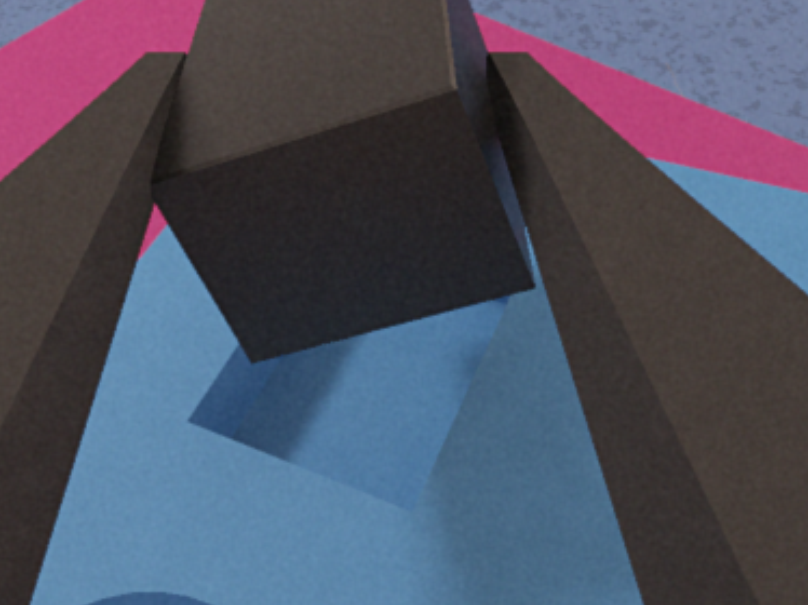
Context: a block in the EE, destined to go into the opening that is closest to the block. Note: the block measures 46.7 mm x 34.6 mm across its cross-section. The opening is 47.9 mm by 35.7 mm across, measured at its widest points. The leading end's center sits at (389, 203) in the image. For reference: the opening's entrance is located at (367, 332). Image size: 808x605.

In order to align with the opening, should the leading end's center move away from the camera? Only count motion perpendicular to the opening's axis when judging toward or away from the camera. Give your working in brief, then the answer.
Leading end at (389, 203), opening at (367, 332)
Gap along the axis ≈ 30.0 mm
Pushed straight in, it lands at (407, 344)
Its miss has a component of 17.4 px toward the camera
Scale that way ≈ 5.36 px/mm
Offset = 17.4 / 5.36 = 3.2 mm
Final answer: yes
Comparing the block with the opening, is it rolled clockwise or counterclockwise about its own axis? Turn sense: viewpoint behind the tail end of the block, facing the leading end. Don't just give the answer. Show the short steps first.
Across its leading end, its midline runs from (273, 237) to (511, 168)
Matched to the opening, that would run from (289, 199) to (503, 207)
So it's rolled about 27° counterclockwise
Final answer: counterclockwise
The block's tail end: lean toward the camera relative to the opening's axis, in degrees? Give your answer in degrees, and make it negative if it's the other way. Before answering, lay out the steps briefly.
If it were straight, the block would be seen about 45° from end-on
It's seen about 55° from end-on
Its tail end leans 55 - 45 = 10° away from the camera, so its leading end points toward the camera
Final answer: -10
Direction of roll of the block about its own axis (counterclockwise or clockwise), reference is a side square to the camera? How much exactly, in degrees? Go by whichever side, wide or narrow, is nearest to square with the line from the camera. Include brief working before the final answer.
Across its leading end, its midline runs from (273, 237) to (511, 168)
Square to the camera, that would run from (274, 257) to (503, 150)
So it's rolled about 15° clockwise
Final answer: 15° clockwise
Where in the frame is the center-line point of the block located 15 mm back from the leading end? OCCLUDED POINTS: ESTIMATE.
(348, 115)
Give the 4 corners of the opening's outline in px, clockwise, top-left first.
(334, 199), (530, 252), (412, 511), (186, 421)
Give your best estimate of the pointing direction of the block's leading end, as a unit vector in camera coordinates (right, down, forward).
[0.37, 0.81, 0.46]
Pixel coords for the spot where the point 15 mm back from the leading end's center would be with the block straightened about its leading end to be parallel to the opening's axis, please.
(377, 118)
